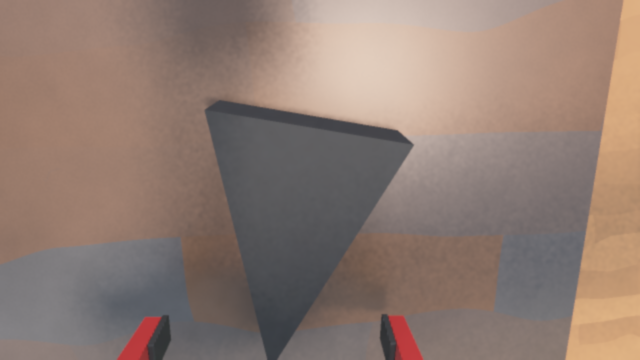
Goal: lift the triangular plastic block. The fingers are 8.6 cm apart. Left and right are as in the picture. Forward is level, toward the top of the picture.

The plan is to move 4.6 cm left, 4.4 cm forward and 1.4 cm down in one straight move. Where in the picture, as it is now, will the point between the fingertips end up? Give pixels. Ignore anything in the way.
(160, 215)

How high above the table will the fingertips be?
0.6 cm

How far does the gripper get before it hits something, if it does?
About 3.3 cm

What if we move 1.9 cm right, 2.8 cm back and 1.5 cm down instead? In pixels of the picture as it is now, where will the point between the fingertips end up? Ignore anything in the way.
(321, 356)

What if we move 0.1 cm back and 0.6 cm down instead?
(276, 319)
